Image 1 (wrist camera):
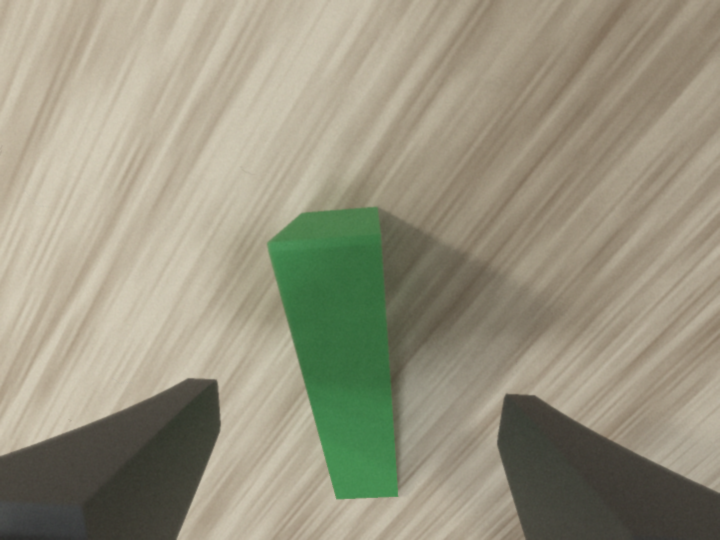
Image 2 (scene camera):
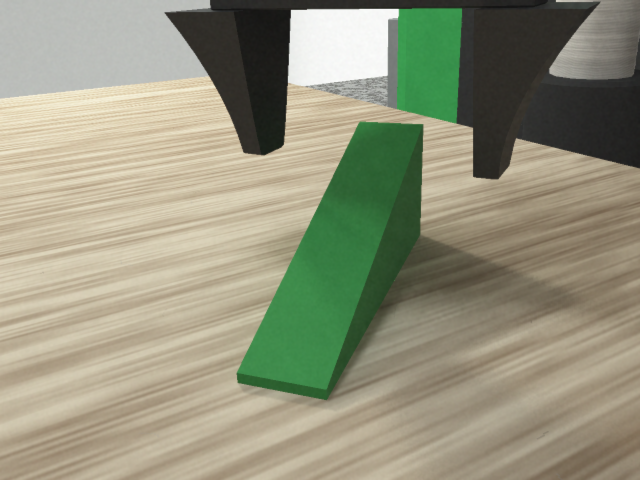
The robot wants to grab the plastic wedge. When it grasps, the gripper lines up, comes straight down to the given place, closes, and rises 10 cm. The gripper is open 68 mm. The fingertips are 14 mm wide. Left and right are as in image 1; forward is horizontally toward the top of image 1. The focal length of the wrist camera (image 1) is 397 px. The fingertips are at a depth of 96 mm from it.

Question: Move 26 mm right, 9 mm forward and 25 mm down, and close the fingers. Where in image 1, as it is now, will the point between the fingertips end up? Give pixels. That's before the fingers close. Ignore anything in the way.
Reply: (451, 333)

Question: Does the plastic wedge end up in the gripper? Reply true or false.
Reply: false

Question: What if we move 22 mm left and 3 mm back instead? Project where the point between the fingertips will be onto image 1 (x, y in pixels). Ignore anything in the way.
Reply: (270, 419)

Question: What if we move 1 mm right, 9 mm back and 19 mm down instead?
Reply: (364, 396)
